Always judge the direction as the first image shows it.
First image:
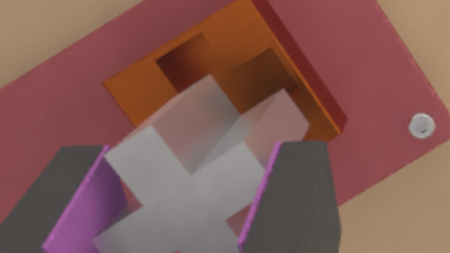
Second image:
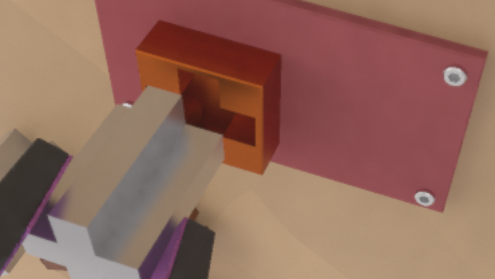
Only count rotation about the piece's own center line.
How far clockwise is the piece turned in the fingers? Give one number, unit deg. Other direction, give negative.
-31
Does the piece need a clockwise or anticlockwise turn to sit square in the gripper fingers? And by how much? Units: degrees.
31 deg clockwise
